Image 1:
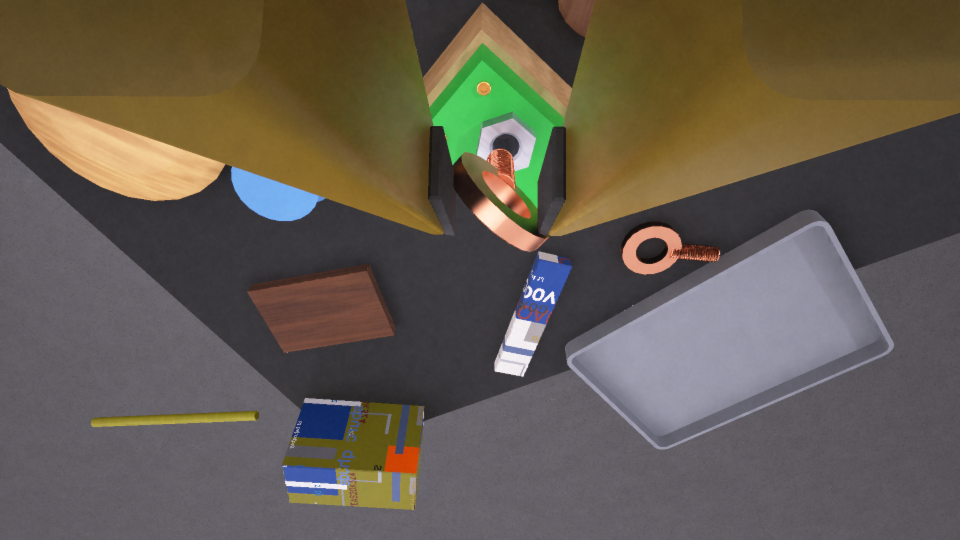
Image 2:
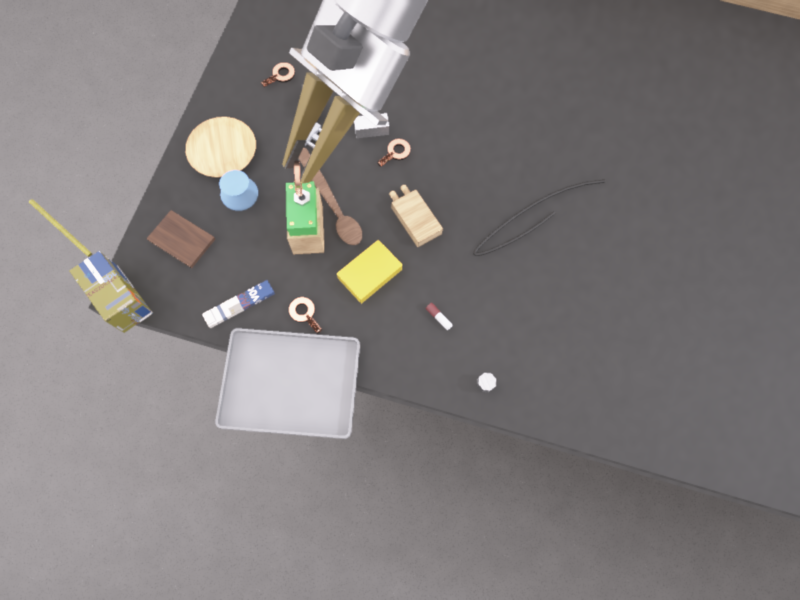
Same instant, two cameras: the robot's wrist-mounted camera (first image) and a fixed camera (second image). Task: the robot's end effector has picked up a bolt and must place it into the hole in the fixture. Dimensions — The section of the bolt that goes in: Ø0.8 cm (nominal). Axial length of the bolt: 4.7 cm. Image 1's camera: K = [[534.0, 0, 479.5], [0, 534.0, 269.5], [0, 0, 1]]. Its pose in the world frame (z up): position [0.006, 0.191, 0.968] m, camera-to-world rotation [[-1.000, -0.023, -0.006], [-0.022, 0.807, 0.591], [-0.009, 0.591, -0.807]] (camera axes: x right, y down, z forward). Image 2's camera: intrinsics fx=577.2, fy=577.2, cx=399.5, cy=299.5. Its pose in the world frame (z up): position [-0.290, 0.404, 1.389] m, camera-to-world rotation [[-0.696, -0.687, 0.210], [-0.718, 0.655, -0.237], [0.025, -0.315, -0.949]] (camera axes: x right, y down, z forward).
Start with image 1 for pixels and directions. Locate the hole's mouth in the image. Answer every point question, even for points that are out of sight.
(505, 148)
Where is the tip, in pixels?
(500, 161)
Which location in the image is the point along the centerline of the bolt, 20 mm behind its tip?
(500, 183)
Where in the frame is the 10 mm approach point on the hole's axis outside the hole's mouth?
(506, 162)
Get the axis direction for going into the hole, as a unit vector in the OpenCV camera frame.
[0.01, -0.59, 0.81]
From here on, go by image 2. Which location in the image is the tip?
(299, 193)
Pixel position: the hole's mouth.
(301, 196)
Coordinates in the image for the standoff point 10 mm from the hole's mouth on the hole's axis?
(300, 192)
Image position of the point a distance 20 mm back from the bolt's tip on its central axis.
(298, 182)
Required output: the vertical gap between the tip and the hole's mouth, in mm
6.9
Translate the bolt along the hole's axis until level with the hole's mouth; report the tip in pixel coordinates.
(299, 196)
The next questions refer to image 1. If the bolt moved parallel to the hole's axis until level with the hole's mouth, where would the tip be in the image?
(499, 151)
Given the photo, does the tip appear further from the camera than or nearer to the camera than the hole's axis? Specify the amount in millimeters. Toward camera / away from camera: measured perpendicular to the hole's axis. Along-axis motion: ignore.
1.0 mm further
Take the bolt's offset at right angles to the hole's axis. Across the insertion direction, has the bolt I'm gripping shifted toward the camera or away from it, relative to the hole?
It has shifted away from the camera.
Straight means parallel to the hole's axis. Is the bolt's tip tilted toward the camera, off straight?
No.
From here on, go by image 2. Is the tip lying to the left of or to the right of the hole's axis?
Left
